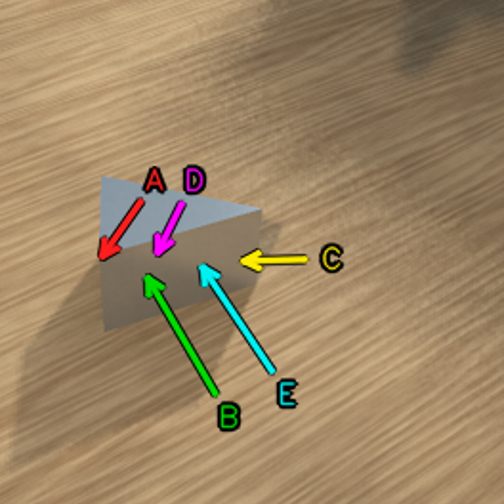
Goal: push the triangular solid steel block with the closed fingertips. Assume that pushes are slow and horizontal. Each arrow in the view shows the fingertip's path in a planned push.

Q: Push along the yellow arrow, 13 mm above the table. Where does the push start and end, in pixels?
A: From (305, 259) to (243, 261)

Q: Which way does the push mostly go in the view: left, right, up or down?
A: left

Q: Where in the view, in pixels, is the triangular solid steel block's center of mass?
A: (154, 250)

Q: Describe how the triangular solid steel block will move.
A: It slides along with almost no turn.
